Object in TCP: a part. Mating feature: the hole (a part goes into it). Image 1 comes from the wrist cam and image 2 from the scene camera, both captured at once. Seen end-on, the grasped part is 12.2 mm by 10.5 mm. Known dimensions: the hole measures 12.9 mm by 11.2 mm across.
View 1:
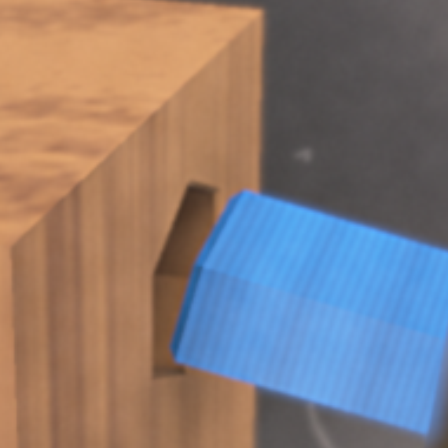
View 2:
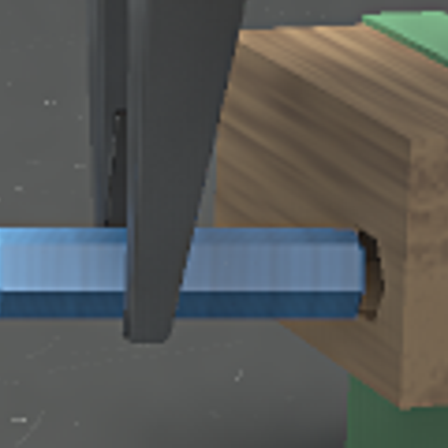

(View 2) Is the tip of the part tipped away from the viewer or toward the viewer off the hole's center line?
Toward
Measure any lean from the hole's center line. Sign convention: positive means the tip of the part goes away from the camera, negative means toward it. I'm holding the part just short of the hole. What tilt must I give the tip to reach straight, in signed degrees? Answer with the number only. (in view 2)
12
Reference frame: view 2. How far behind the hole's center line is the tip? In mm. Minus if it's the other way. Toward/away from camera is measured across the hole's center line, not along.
-0.7
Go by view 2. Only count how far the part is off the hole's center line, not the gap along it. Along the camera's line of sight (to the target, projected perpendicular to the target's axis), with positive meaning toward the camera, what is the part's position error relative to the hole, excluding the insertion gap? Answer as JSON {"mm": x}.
{"mm": 0.7}
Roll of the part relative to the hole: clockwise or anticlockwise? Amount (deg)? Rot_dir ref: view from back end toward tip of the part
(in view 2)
Clockwise, 6°
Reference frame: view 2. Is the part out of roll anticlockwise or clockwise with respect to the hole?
Clockwise
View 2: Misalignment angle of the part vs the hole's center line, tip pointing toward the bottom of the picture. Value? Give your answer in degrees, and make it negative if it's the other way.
4
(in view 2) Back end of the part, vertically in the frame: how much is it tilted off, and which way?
4°, up
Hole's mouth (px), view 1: (188, 278)
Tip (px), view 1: (207, 275)
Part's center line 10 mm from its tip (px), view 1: (362, 321)
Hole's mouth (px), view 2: (365, 275)
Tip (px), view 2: (357, 274)
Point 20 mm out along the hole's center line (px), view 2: (224, 285)
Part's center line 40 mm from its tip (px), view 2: (58, 273)
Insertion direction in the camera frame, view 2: [0.93, -0.01, 0.37]
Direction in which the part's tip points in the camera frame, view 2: [0.99, 0.03, 0.16]
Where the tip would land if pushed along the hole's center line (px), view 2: (366, 273)
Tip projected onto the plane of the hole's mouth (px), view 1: (186, 273)
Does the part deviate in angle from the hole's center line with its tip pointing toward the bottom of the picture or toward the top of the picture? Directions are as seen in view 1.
Up
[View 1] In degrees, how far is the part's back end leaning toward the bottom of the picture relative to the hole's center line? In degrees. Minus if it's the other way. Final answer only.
11
